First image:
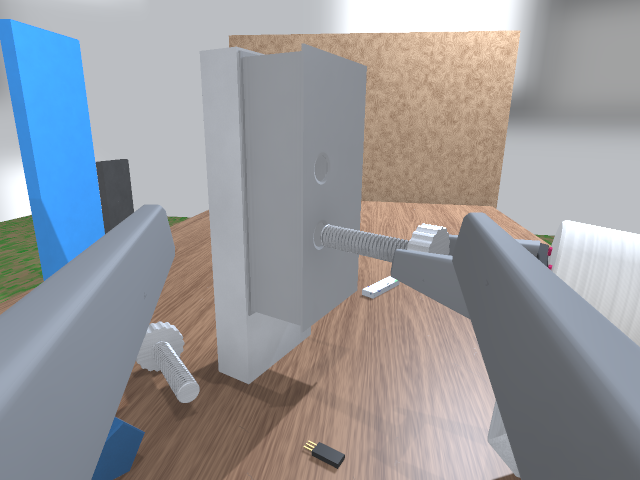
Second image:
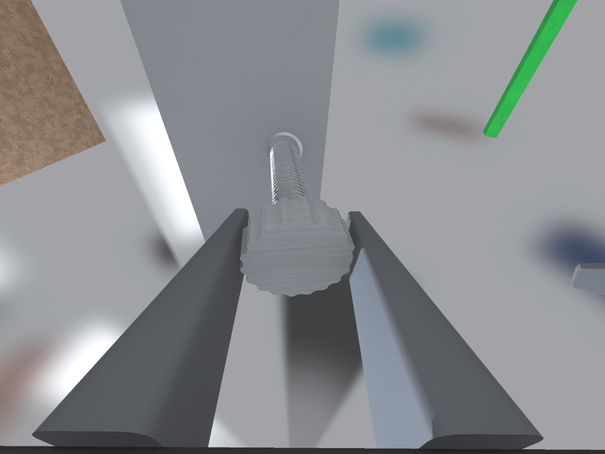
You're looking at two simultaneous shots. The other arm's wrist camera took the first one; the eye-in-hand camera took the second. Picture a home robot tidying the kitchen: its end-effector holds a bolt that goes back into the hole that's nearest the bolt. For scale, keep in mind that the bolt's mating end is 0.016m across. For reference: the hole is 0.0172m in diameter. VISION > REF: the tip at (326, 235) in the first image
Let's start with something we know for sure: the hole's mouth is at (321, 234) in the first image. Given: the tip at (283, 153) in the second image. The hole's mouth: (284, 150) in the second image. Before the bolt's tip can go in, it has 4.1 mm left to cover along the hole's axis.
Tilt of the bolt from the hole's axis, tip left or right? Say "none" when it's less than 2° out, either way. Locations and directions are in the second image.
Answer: left
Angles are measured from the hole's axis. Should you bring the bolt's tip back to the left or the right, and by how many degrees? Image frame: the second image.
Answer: The right, 6°
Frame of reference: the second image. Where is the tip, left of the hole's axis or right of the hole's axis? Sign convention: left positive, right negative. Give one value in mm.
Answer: 0.1
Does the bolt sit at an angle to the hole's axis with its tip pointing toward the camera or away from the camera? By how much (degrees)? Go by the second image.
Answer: 1° away
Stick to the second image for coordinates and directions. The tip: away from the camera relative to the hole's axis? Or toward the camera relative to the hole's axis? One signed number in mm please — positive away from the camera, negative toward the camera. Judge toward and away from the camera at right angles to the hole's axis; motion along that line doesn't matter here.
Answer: 0.2
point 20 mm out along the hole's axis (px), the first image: (346, 239)
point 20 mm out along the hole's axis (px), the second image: (282, 167)
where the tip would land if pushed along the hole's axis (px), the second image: (284, 150)
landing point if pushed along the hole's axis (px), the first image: (321, 234)
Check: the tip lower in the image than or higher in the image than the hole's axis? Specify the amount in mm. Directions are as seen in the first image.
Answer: 0.2 mm higher
